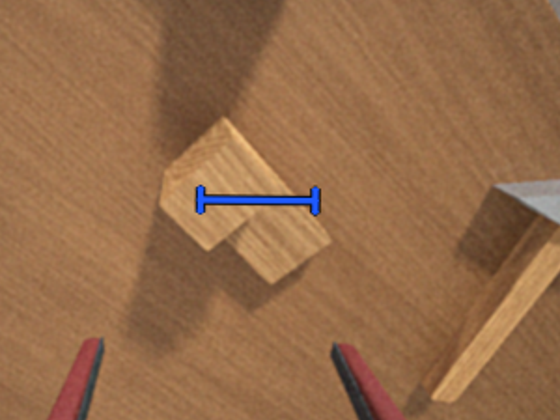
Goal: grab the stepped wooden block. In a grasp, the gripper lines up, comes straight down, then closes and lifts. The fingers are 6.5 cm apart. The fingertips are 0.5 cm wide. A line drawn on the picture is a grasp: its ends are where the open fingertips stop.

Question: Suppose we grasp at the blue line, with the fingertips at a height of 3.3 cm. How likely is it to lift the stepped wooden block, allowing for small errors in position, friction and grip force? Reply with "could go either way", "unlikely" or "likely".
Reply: unlikely
